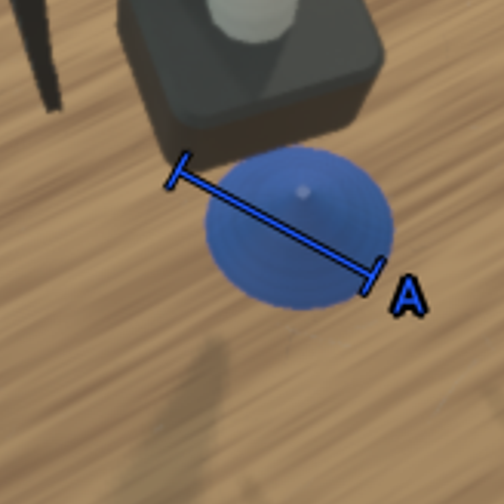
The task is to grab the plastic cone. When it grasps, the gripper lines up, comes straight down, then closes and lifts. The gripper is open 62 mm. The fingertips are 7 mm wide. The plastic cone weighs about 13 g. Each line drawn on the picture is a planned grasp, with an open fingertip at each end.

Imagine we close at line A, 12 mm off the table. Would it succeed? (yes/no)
no
